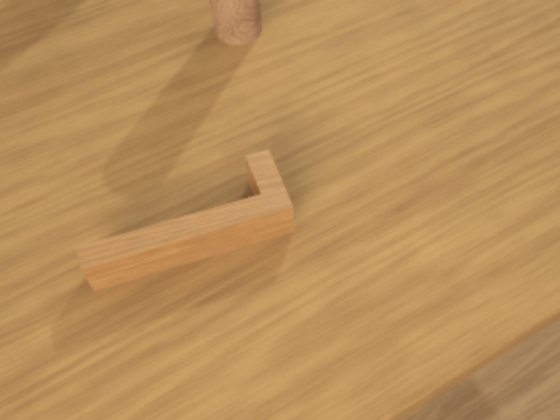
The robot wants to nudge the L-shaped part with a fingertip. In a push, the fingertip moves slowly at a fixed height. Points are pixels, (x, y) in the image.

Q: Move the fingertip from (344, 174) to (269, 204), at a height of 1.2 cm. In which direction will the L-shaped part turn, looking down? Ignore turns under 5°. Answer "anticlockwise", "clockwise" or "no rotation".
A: no rotation
